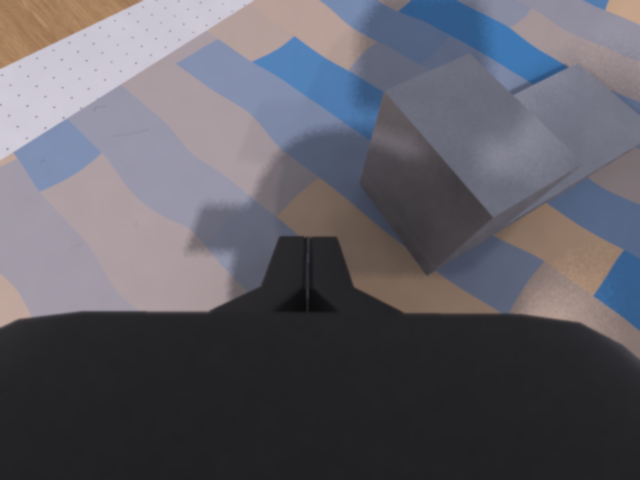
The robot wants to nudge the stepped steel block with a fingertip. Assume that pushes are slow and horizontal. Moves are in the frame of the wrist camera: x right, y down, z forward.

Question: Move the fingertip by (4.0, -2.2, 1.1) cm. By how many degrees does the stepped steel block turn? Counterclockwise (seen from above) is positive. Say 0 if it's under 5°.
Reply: 0

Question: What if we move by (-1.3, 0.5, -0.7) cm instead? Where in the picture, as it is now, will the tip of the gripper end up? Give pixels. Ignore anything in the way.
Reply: (264, 278)

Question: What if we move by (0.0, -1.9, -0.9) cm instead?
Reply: (306, 197)

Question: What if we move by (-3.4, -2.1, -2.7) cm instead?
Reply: (160, 178)
